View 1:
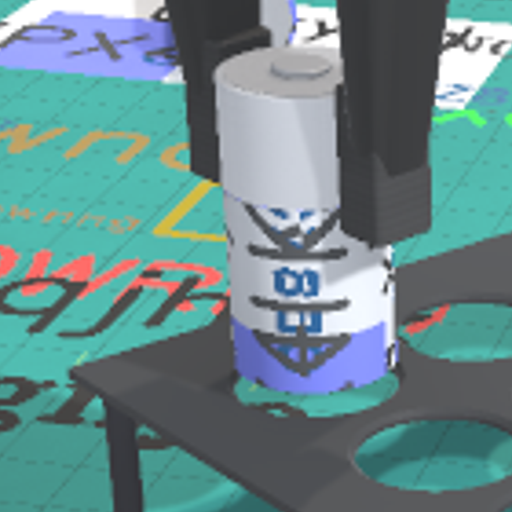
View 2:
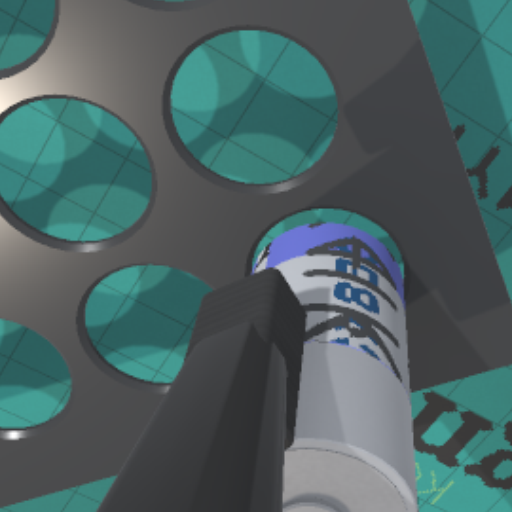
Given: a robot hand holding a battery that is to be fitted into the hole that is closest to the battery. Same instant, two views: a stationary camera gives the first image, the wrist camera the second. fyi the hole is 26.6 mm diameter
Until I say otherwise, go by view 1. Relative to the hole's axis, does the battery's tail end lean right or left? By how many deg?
0 deg
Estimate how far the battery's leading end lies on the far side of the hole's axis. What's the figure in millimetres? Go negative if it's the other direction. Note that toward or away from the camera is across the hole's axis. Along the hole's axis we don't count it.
0
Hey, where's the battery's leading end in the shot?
[316, 360]
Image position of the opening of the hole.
[317, 378]
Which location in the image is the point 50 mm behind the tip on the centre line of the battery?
[300, 70]
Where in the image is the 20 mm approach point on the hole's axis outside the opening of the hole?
[311, 267]
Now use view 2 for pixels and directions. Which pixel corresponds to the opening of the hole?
[327, 278]
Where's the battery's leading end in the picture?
[326, 288]
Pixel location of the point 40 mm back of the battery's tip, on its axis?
[314, 461]
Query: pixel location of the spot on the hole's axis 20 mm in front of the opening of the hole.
[322, 350]
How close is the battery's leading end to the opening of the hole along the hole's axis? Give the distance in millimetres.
3 mm
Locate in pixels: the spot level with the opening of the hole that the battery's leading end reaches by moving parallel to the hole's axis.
[327, 277]
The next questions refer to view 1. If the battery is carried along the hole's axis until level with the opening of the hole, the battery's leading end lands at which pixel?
[317, 378]
